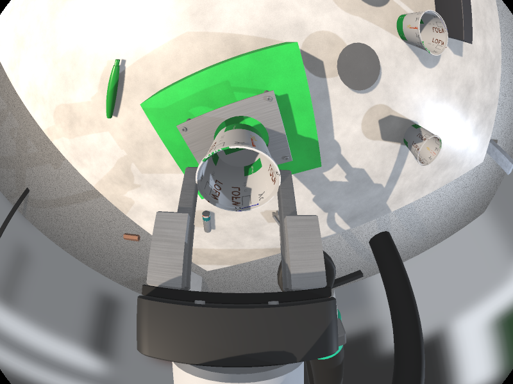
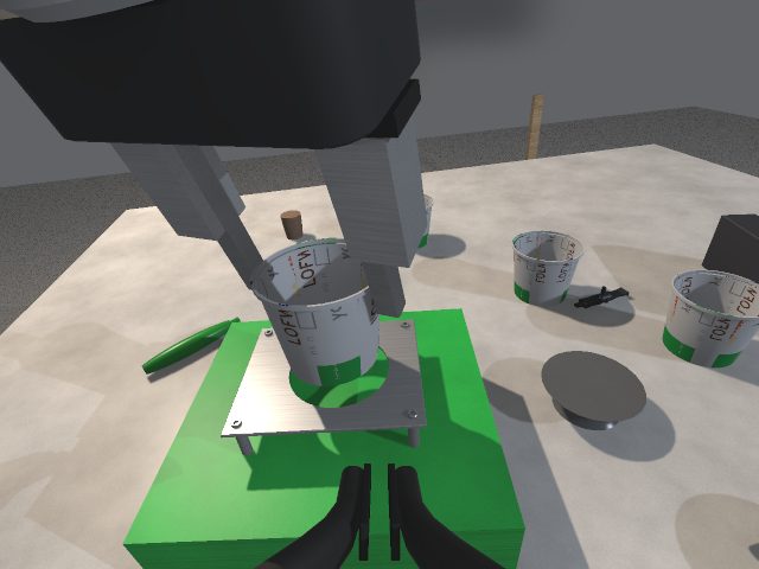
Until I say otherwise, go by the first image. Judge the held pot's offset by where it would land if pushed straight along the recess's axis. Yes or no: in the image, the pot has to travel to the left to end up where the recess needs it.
No

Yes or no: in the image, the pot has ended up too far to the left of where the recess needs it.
Yes

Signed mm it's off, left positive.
1 mm
